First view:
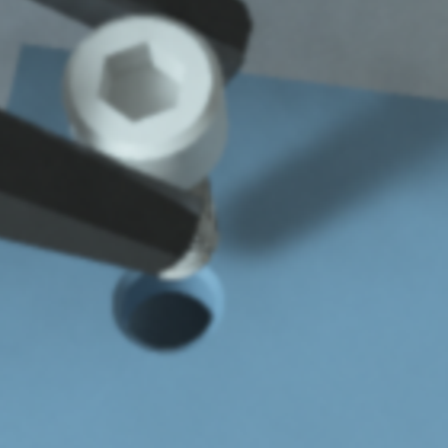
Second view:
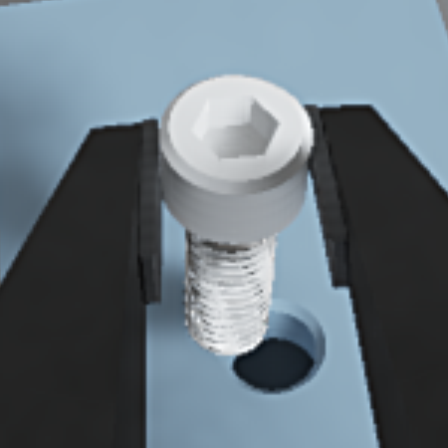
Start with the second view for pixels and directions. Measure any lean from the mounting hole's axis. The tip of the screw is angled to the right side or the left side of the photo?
It is angled to the left side.
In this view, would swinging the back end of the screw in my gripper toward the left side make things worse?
No
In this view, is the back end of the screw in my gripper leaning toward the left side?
No
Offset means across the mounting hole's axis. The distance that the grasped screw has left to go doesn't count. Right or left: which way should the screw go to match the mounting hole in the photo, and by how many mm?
Right, 4.0 mm
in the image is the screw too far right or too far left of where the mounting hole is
too far left
